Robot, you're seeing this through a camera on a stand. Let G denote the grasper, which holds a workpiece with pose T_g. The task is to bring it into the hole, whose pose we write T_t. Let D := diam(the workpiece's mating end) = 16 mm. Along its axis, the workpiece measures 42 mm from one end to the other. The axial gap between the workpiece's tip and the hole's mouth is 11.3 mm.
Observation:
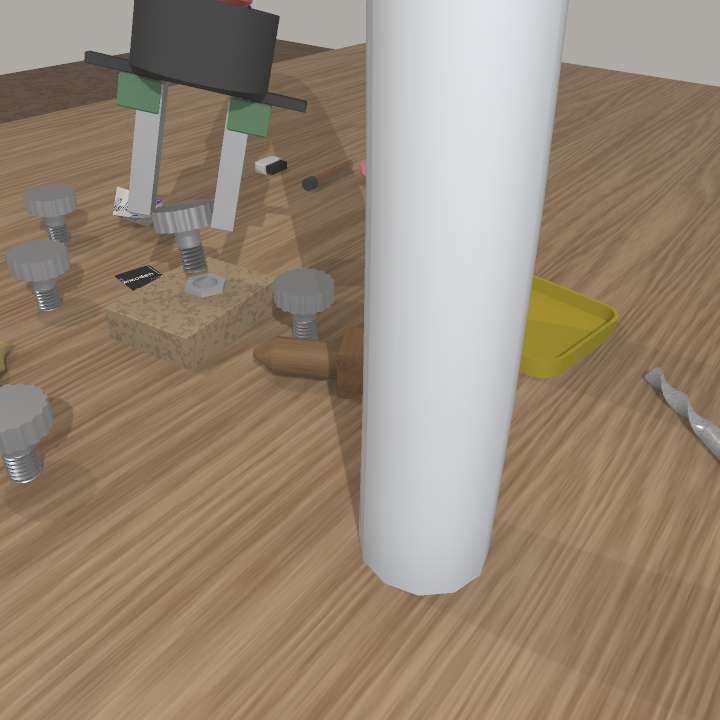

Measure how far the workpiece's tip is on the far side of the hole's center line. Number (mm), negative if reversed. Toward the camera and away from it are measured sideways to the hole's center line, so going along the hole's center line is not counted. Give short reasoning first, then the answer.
Bottom at (195, 270), hole at (205, 282)
Gap along the axis ≈ 11.3 mm
Pushed straight in, it lands at (197, 285)
Its miss has a component of 2.3 px nearer to the camera
Scale that way ≈ 0.7 px/mm
Offset = 2.3 / 0.7 = 3.3 mm
So: -3.3
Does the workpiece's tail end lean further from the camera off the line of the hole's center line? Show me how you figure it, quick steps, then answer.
If it were straight, the workpiece would be seen about 64° from end-on
It's seen about 77° from end-on
Its tail end leans 77 - 64 = 13° further from the camera, so its bottom points nearer to the camera
So: Yes
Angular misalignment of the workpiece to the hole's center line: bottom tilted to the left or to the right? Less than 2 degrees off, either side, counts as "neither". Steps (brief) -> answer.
Bottom at (195, 270)
30 mm back along its center line: (185, 225)
If it were straight, that would be at (190, 227)
The difference has a component of 5.5 px to the left
At about 1.61 px/mm, that's 5.5 / 1.61 = 3.4 mm
Its tail end leans asin(3.4 / 30) = 7° that way, so its bottom points to the right
So: Right
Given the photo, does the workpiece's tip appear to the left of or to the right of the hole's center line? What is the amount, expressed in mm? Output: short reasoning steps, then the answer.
Bottom at (195, 270), hole at (205, 282)
Gap along the axis ≈ 11.3 mm
Pushed straight in, it lands at (197, 285)
Its miss has a component of 7.9 px to the left
Scale that way ≈ 1.53 px/mm
Offset = 7.9 / 1.53 = 5.2 mm
So: Left, 5.2 mm
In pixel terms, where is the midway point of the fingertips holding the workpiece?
(182, 220)
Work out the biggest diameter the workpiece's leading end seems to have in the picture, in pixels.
22 px
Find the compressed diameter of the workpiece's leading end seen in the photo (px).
5 px
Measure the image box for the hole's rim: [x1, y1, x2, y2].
[192, 276, 218, 288]
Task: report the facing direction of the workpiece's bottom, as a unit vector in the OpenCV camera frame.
[0.14, 0.91, 0.38]
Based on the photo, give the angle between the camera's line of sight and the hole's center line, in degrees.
63 degrees
